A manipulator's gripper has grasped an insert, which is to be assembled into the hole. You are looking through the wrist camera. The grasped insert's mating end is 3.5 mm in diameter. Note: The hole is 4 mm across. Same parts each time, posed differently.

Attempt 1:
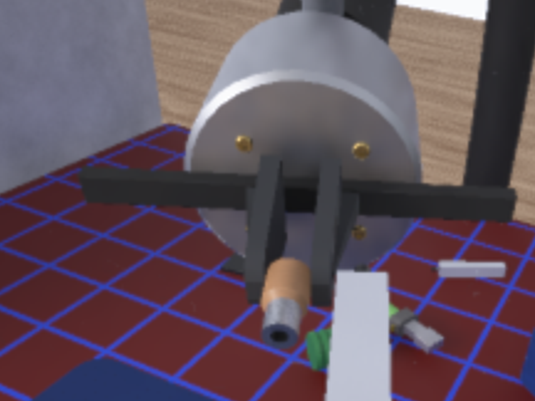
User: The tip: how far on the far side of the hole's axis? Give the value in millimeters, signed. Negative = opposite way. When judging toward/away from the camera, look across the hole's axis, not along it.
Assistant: -22.9

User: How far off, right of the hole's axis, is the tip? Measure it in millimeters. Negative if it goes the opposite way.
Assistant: 16.4

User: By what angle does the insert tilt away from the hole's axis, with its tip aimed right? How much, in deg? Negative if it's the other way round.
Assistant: 0

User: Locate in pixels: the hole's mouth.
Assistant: (279, 336)

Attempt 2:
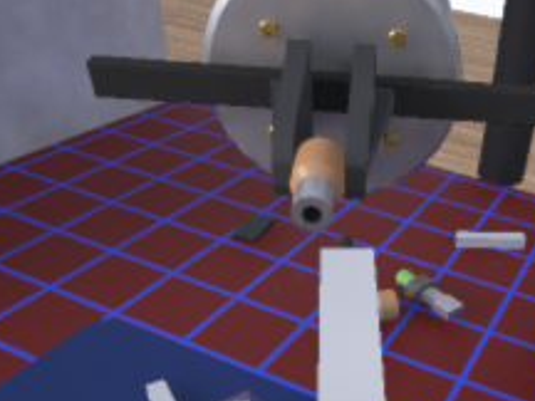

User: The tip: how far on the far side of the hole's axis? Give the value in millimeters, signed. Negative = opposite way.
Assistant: 1.8

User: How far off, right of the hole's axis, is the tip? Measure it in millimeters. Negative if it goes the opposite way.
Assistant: 7.5

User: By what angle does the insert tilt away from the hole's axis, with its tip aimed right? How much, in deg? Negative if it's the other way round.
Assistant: -5

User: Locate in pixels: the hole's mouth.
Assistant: (312, 214)

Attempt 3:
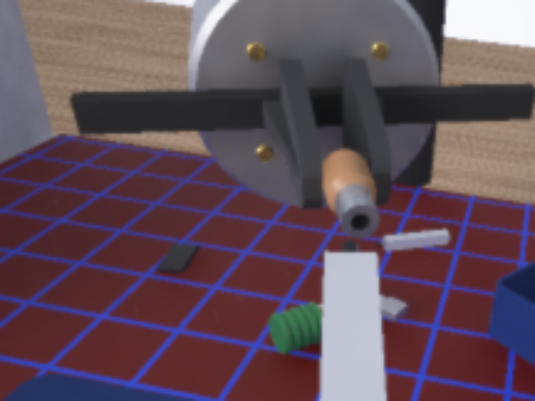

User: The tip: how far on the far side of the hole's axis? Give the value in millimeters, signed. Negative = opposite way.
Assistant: -0.8

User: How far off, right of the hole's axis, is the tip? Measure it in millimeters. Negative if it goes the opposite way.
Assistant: -3.6

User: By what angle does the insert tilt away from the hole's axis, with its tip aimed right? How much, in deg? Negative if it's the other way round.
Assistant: 9

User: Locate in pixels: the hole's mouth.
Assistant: (360, 222)

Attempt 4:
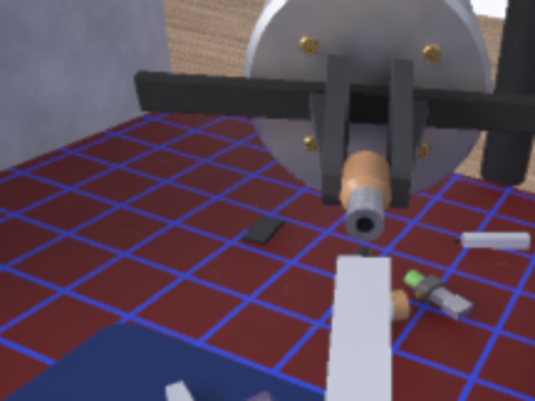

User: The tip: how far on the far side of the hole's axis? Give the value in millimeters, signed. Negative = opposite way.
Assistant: 0.0

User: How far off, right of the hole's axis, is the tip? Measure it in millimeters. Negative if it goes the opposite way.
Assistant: 0.0

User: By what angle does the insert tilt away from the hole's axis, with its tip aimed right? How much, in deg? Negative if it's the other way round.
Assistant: 0

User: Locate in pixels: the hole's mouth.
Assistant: (364, 225)
